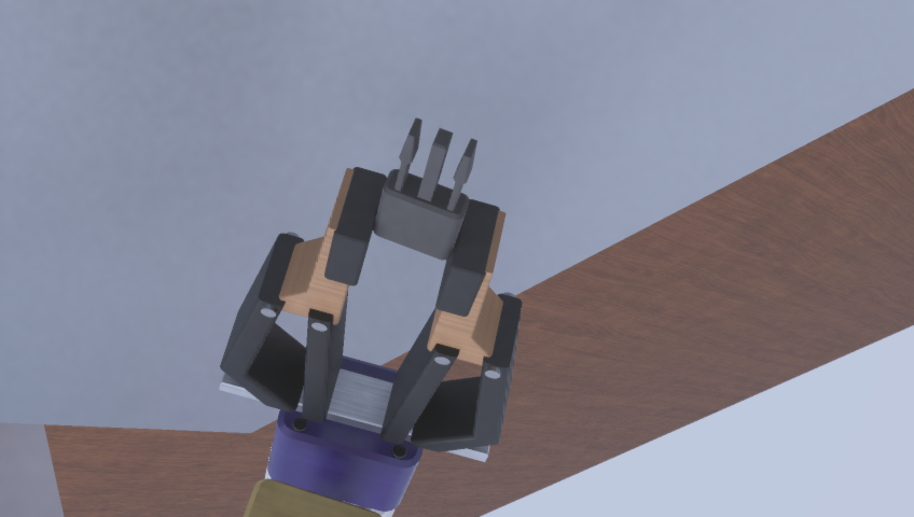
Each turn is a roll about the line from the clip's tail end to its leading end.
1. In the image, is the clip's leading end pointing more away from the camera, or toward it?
toward
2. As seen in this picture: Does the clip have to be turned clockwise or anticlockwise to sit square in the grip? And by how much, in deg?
7° anticlockwise
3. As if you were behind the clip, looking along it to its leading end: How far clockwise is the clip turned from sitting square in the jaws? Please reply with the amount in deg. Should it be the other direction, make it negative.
-7
